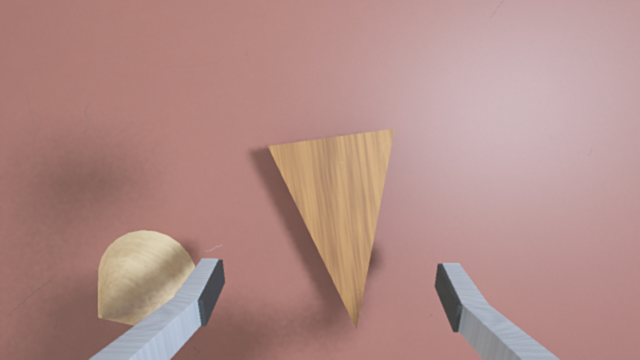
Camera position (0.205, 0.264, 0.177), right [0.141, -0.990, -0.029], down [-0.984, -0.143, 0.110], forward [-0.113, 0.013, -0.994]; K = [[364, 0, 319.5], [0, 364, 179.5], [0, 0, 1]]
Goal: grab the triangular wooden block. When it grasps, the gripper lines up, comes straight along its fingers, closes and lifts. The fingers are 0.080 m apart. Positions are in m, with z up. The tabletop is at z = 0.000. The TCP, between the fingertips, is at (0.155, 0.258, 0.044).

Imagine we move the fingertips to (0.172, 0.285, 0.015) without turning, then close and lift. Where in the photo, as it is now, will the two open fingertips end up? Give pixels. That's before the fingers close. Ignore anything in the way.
(187, 202) and (362, 205)

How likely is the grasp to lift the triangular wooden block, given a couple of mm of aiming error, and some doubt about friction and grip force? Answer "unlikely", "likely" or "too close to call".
unlikely

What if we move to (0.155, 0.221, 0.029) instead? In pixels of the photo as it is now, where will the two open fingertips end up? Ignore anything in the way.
(321, 270) and (513, 274)

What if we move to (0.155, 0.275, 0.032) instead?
(191, 254) and (385, 258)

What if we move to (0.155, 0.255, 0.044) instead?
(230, 271) and (442, 275)

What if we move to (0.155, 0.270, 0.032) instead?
(204, 255) and (398, 259)

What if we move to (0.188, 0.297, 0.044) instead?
(130, 169) and (344, 171)

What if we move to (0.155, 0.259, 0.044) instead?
(222, 270) and (433, 274)

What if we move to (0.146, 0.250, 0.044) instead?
(240, 296) and (450, 300)
